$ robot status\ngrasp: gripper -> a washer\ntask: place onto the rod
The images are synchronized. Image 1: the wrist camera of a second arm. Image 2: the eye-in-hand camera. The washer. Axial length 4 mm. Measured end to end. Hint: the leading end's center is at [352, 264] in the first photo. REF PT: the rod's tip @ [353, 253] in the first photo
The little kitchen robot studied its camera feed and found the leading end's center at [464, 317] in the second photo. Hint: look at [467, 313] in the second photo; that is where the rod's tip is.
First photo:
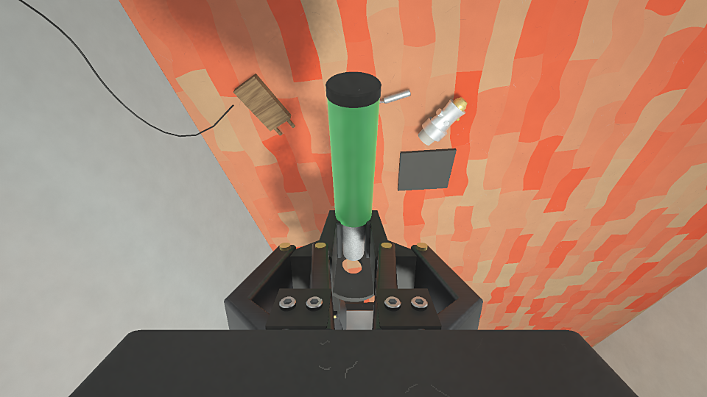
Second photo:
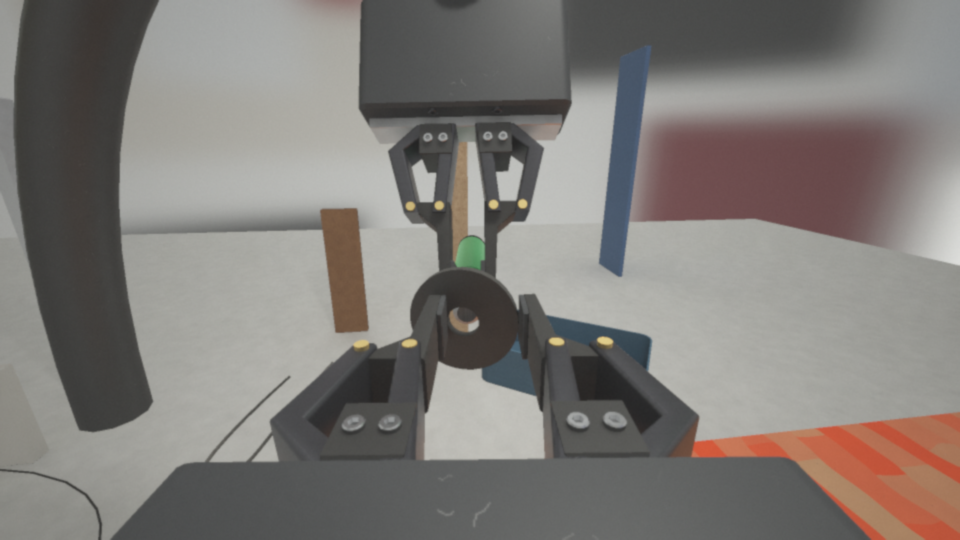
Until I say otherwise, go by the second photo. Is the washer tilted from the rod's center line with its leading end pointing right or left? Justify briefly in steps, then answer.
Leading end at [464, 317]
10 mm back along its center line: [459, 328]
If it were straight, that would be at [463, 328]
The difference has a component of 4.0 px left
At about 2.37 px/mm, that's 4.0 / 2.37 = 1.7 mm
Its tail end leans asin(1.7 / 10) = 10° that way, so its leading end points right
Final answer: right

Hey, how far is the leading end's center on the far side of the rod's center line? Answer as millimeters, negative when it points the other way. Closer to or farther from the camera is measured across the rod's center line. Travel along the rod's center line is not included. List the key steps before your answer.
The second photo: leading end at [464, 317], rod at [467, 313]
The first photo: leading end at [352, 264], rod at [353, 253]
Let g be the gap along the axis, d the offset away from the second photo's camera, and s the offset to the right in the second photo
s ≈ -0.9 mm
In the second photo it looks 2.1 mm out along the axis: 0.43 g + 0.9 d = 2.1
In the first photo it looks 7.0 mm out along the axis: 0.54 g - 0.84 d - 0.09 s = 7.0
Solving: g = 9.4 mm, d = -2.2 mm
Final answer: -2.2
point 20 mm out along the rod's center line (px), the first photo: [353, 269]
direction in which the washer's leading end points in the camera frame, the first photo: [0.17, -0.68, -0.71]
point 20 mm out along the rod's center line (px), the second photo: [465, 333]
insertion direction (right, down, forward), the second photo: [0.00, -0.33, 0.95]
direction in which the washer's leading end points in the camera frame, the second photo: [0.17, -0.32, 0.93]
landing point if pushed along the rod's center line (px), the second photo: [465, 308]
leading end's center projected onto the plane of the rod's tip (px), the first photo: [352, 256]
